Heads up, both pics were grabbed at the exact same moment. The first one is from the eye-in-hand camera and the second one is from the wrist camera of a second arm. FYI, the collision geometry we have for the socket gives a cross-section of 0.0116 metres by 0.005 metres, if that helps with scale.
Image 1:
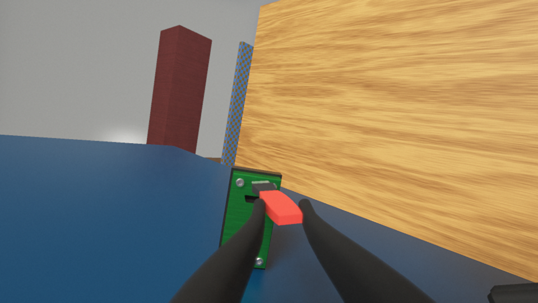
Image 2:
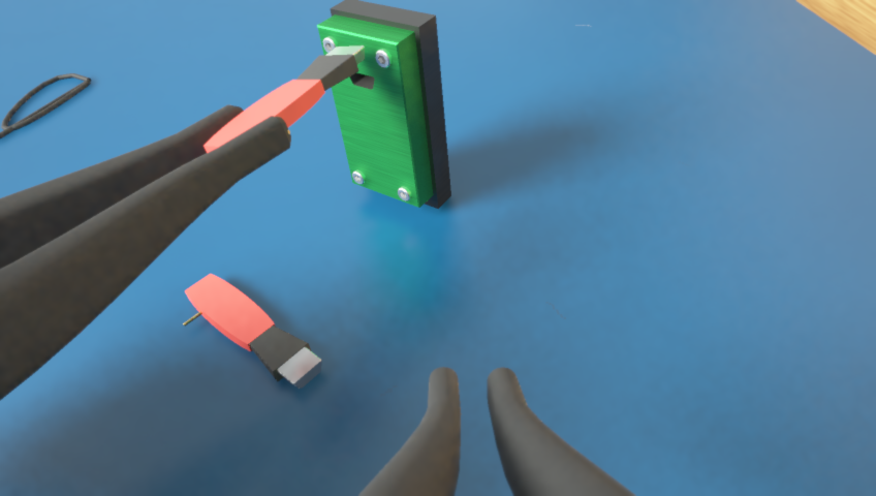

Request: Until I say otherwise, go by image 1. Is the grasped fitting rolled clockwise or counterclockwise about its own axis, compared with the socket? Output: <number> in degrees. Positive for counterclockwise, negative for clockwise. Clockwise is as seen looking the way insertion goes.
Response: 9.7
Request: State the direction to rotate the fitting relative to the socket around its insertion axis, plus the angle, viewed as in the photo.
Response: clockwise, 9.7°
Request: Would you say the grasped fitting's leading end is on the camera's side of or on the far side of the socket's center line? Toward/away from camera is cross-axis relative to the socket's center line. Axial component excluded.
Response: Camera's side
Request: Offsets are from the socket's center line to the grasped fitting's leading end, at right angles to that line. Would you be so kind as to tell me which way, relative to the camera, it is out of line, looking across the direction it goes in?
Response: Toward the camera
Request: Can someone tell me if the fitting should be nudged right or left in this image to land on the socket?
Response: It should be nudged left.
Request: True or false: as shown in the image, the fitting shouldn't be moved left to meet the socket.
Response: False
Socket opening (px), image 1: [252, 199]
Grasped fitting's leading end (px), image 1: [260, 184]
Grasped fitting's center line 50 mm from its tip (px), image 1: [283, 210]
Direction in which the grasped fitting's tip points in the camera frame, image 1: [-0.24, -0.11, 0.96]
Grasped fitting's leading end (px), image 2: [352, 52]
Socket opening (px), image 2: [361, 80]
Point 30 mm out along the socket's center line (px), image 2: [299, 124]
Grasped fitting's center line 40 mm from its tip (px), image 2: [272, 114]
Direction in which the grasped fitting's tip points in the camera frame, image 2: [0.45, -0.62, 0.64]
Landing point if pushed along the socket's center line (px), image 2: [361, 46]
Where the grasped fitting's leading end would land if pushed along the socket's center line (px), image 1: [259, 182]
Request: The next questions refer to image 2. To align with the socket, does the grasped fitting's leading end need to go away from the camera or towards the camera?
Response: Away
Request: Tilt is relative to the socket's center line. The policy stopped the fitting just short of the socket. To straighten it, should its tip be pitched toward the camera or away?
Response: Its tip should be pitched toward the camera.
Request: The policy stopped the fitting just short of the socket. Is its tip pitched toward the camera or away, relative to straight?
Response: Its tip is pitched away from the camera.
